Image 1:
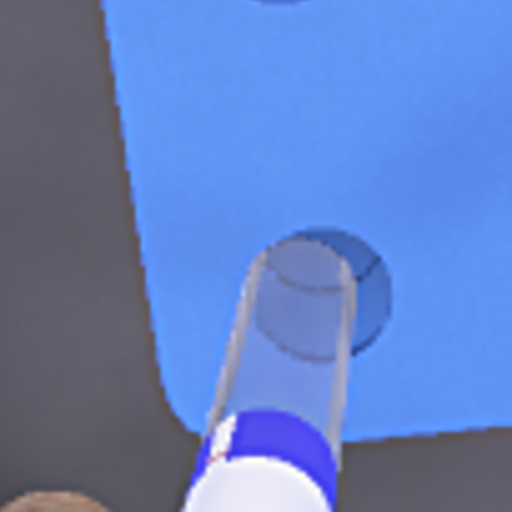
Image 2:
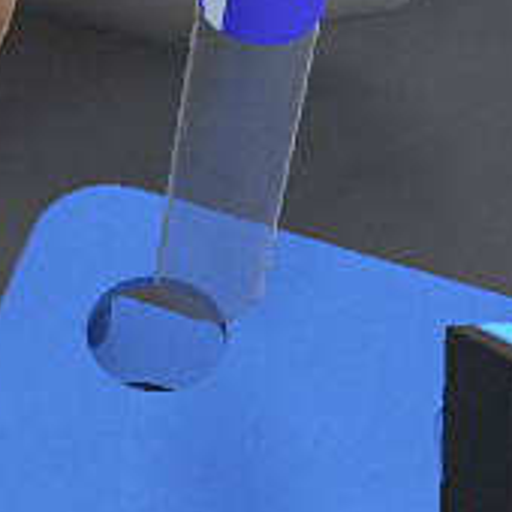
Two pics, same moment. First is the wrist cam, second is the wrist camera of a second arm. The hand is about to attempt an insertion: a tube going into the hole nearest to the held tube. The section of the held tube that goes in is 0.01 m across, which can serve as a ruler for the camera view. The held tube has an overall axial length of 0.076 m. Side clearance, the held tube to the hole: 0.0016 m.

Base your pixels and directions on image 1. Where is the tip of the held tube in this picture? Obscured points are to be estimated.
(300, 289)
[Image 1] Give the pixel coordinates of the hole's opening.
(321, 296)
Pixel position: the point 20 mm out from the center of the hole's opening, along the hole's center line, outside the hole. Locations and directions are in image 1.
(322, 381)
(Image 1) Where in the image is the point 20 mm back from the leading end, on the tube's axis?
(284, 379)
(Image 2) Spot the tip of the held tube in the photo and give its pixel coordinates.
(208, 284)
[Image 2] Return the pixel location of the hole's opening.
(156, 333)
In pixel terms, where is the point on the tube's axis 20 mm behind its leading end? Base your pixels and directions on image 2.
(234, 140)
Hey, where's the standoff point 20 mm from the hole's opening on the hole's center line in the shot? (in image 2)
(174, 205)
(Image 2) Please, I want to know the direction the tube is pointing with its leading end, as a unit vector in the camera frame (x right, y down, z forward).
[0.01, 0.61, 0.80]
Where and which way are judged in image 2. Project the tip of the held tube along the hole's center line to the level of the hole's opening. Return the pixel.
(200, 332)
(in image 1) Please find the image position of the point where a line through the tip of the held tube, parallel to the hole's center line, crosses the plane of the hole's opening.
(301, 259)
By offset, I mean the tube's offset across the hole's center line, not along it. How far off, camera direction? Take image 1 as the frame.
3.6 mm too close to the camera.
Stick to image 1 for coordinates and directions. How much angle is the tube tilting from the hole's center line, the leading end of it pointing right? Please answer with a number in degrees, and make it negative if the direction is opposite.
+3
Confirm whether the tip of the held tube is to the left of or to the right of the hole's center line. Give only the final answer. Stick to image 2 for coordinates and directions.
Right
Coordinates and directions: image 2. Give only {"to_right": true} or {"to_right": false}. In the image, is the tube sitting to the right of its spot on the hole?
{"to_right": true}
